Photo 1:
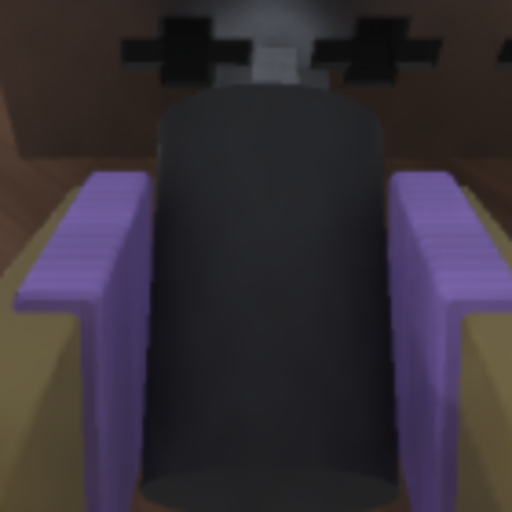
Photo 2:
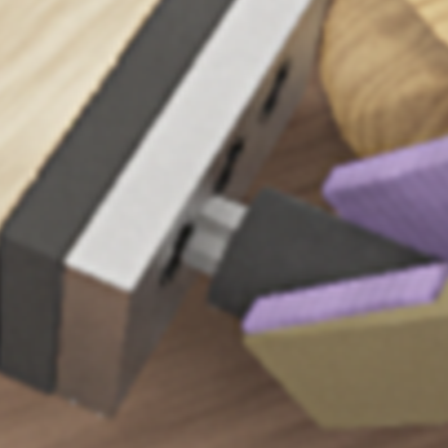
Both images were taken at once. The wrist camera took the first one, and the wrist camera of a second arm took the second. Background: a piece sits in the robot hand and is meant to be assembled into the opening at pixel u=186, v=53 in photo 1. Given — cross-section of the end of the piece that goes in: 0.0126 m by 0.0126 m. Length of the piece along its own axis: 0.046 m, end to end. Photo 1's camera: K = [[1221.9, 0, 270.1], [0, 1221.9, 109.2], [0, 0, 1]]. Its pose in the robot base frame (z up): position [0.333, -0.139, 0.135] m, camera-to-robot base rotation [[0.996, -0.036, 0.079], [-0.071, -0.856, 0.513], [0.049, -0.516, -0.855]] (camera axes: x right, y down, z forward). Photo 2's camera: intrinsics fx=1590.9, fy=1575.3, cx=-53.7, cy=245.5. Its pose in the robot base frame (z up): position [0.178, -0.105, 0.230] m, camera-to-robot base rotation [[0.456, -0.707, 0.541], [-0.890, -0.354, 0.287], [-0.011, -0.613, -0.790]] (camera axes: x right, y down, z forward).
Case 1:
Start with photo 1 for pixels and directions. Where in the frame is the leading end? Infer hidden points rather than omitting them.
[270, 77]

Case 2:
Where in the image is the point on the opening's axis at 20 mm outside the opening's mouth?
[185, 219]

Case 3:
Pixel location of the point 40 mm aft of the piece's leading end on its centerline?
[270, 431]

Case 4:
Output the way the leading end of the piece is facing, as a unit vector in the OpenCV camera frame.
[0.00, -0.86, 0.52]

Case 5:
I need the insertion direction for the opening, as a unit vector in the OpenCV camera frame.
[-0.03, -0.86, 0.52]

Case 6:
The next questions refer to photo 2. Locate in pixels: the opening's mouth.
[178, 251]

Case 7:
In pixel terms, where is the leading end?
[200, 228]

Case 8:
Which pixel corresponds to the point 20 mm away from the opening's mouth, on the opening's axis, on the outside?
[293, 299]

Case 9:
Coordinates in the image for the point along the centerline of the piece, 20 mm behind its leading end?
[311, 277]

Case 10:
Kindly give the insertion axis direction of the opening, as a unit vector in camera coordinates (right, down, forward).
[-0.87, -0.38, 0.31]

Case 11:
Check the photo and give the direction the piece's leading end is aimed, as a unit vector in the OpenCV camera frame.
[-0.86, -0.40, 0.32]

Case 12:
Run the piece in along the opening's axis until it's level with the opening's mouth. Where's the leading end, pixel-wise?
[198, 228]

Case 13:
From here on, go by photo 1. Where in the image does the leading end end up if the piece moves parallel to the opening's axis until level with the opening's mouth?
[270, 74]

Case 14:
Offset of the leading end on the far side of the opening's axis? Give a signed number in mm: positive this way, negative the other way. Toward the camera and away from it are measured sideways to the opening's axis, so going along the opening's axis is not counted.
4.4

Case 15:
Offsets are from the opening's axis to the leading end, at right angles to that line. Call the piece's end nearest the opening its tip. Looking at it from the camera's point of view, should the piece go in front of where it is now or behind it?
front

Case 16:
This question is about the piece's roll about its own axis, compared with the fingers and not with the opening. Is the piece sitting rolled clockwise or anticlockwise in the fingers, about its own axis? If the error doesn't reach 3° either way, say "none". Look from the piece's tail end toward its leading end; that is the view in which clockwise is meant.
Clockwise

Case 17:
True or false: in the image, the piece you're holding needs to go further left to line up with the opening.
True

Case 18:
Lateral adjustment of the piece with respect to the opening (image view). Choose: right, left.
Left

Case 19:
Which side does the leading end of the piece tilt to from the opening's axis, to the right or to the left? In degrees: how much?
Right, 2°

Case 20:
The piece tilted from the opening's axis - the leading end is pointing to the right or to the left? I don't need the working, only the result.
Right

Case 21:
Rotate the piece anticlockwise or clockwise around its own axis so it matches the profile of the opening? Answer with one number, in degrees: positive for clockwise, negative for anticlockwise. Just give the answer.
-2
